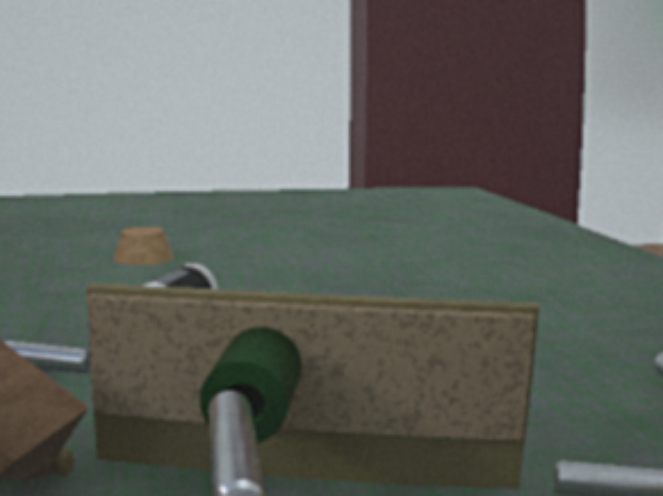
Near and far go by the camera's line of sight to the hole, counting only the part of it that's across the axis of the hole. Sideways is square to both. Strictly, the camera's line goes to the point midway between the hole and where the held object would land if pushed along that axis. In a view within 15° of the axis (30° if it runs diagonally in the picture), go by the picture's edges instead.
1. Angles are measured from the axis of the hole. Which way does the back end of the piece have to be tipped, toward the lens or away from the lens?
Away from the lens
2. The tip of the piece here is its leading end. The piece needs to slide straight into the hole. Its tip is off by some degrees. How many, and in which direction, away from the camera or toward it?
6.4 degrees, away from the camera.
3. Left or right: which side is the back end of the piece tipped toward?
Right
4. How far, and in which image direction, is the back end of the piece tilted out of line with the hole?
12.6° to the right
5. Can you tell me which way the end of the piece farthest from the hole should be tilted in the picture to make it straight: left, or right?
Left
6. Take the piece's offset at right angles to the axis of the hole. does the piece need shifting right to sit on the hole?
yes
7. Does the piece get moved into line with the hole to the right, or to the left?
right
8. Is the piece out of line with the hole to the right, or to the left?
left
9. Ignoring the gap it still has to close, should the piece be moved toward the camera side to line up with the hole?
No
